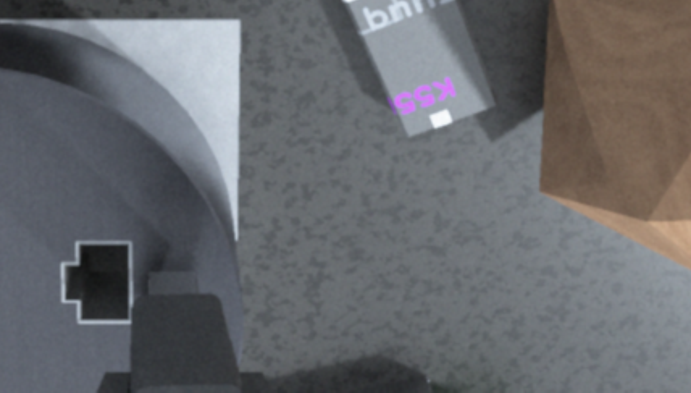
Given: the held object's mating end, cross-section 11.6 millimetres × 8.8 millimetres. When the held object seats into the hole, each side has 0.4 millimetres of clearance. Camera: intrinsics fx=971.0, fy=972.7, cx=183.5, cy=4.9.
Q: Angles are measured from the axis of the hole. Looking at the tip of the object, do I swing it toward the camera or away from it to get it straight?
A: Toward

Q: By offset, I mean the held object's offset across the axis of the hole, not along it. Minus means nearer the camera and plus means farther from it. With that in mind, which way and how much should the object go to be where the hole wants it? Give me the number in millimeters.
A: -1.9 mm

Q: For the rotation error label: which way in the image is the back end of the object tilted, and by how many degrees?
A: Right, 2°

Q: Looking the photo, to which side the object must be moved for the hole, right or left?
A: Left

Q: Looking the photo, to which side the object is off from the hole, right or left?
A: Right
